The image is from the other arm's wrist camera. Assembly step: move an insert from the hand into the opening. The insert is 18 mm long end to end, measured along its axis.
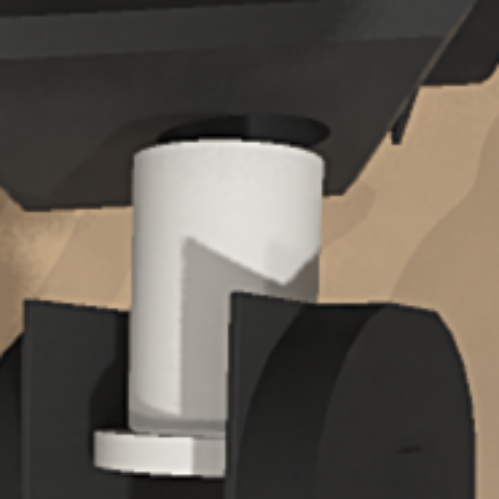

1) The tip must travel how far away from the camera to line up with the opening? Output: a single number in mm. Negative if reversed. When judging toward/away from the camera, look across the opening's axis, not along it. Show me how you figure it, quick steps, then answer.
Tip at x=228, y=162, opening at x=242, y=139
Gap along the axis ≈ 2.9 mm
Pushed straight in, it lands at x=225, y=112
Its miss has a component of 27.3 px closer to the camera
Scale that way ≈ 4.27 px/mm
Offset = 27.3 / 4.27 = 6.4 mm
Answer: 6.4

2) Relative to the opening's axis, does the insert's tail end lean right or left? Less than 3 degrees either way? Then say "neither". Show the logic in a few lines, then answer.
Tip at x=228, y=162
10 mm back along its center line: x=223, y=333
If it were straight, that would be at x=236, y=332
The difference has a component of 13.0 px left
At about 16.77 px/mm, that's 13.0 / 16.77 = 0.8 mm
Its tail end leans asin(0.8 / 10) = 5° that way, so its tip points right
Answer: left

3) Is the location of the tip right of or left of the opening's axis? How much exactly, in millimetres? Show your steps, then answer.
Tip at x=228, y=162, opening at x=242, y=139
Gap along the axis ≈ 2.9 mm
Pushed straight in, it lands at x=225, y=112
Its miss has a component of 15.1 px left
Scale that way ≈ 16.23 px/mm
Offset = 15.1 / 16.23 = 0.9 mm
Answer: left, 0.9 mm

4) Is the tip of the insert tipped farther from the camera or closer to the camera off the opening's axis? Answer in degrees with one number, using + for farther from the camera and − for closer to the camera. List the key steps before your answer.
If it were straight, the insert would be seen about 77° from end-on
It's seen about 79° from end-on
Its tail end leans 79 - 77 = 2° farther from the camera, so its tip points closer to the camera
Answer: -2
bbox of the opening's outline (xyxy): [154, 114, 330, 160]
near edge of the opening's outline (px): x=241, y=114
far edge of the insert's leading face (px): x=229, y=180
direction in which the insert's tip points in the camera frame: [0.02, -1.00, -0.09]
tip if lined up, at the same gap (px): x=244, y=184
